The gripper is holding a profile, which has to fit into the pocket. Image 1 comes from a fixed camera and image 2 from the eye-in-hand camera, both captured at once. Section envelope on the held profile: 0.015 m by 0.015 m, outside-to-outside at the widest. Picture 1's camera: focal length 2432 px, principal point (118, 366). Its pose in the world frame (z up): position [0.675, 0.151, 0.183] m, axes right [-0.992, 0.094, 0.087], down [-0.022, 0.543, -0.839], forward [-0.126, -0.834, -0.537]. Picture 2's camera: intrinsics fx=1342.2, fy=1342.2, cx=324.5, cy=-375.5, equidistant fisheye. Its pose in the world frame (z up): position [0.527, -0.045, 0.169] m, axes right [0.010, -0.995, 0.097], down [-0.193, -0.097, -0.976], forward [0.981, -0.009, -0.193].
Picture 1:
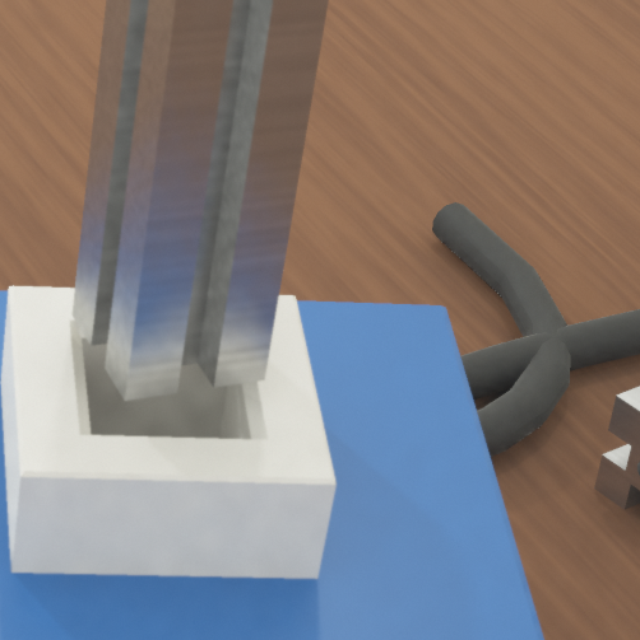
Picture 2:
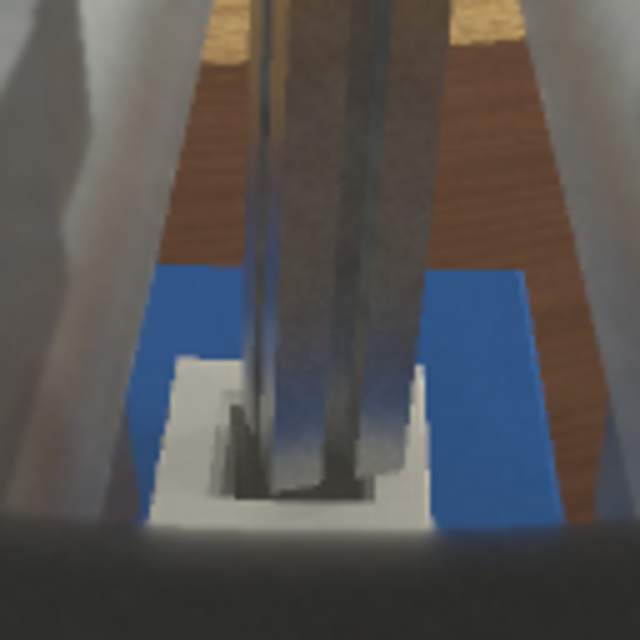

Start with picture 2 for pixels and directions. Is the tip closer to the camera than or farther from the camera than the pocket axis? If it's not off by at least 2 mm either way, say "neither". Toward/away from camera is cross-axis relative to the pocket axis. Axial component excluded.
neither
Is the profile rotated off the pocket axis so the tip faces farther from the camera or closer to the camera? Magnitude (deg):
Farther, 1°
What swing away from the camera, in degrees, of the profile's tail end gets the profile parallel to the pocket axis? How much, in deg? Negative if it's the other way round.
+1
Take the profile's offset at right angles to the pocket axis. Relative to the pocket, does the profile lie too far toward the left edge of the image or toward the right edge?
It lies too far toward the right edge.
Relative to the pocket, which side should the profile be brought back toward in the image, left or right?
Left
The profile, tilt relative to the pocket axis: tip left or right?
Left
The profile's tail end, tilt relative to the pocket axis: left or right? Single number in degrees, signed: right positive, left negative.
+2
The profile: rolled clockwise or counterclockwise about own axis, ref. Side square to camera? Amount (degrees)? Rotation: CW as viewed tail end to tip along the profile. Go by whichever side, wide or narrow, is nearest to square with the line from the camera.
Counterclockwise, 18°
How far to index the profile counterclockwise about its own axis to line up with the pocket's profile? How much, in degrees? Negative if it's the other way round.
-17
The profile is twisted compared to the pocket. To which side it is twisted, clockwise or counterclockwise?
Counterclockwise
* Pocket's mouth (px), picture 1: (166, 378)
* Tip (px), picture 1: (167, 347)
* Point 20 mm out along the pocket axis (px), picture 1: (188, 214)
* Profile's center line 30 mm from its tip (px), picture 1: (203, 86)
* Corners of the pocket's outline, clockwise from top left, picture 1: (82, 327), (235, 332), (253, 431), (92, 426)
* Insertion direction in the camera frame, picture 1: [-0.09, 0.79, 0.61]
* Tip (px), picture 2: (320, 436)
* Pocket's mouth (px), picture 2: (294, 444)
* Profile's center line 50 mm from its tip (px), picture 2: (342, 76)
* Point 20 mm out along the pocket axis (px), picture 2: (293, 320)
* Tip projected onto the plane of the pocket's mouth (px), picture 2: (320, 446)
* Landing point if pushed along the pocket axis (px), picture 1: (165, 360)
